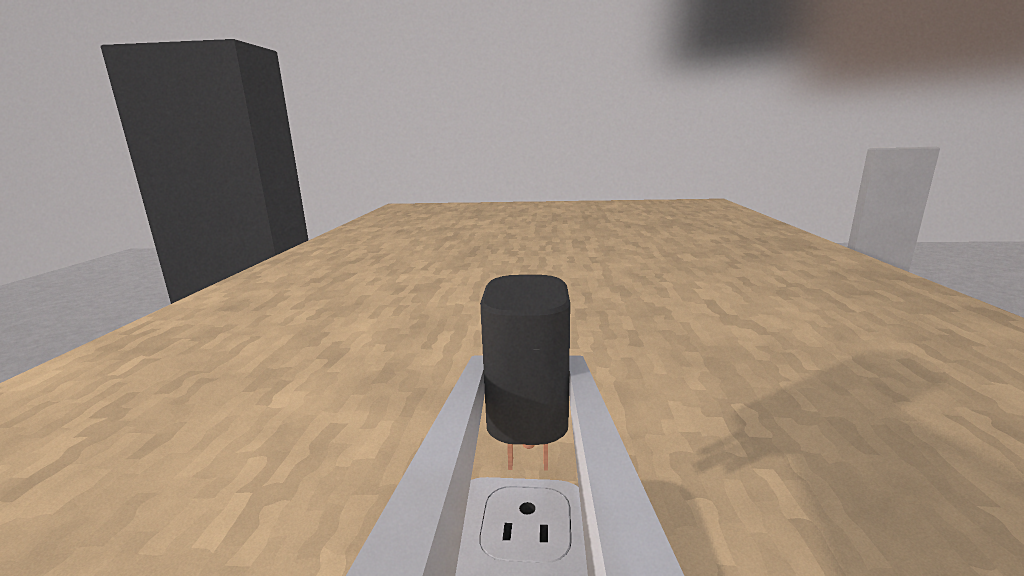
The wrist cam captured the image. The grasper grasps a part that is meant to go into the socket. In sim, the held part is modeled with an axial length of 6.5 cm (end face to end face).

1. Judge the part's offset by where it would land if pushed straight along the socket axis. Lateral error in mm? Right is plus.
1.2 mm
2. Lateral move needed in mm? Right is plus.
-1.2 mm
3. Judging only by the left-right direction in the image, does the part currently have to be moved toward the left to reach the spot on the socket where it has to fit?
Yes
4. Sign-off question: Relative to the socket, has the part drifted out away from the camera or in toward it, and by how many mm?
Out away from the camera, 13.1 mm
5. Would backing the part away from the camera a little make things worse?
Yes
